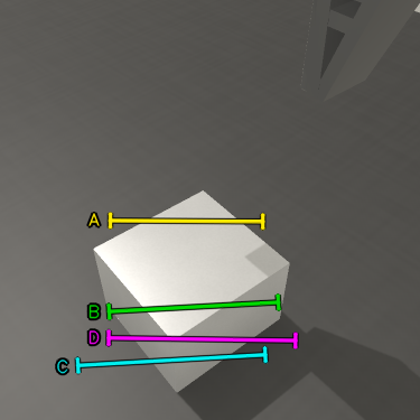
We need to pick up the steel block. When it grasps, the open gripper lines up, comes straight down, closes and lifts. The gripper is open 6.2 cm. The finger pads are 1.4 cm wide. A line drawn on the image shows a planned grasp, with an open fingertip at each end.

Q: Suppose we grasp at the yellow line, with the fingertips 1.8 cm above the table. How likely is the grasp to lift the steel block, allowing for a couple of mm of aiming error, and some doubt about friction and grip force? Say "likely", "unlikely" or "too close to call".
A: unlikely
